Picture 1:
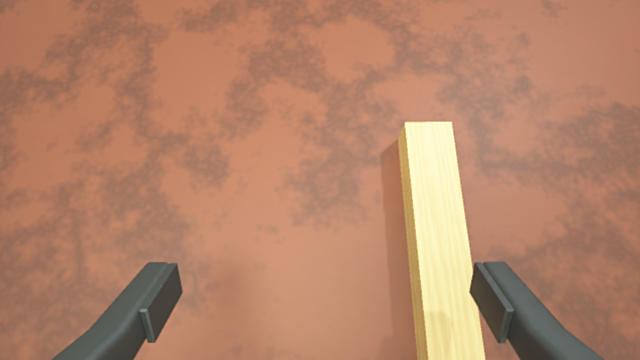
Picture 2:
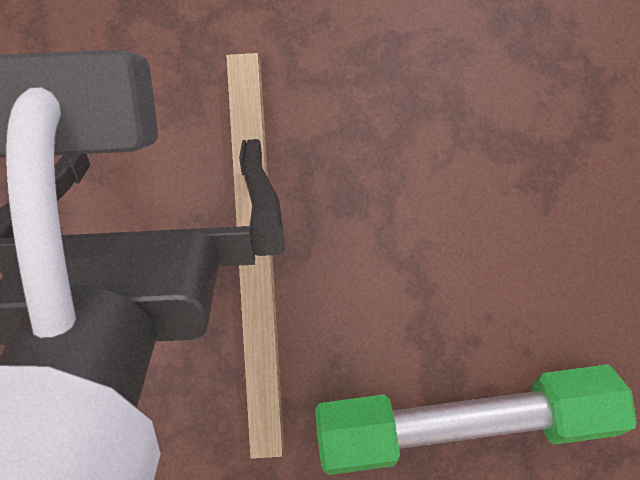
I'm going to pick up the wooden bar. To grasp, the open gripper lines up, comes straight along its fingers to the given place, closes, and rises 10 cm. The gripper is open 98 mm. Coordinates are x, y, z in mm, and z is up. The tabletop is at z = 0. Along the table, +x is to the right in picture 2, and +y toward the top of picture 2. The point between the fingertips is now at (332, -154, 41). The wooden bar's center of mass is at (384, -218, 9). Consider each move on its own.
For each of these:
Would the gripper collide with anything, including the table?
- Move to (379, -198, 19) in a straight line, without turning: No
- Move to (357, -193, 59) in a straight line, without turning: No
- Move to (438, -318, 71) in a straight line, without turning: No
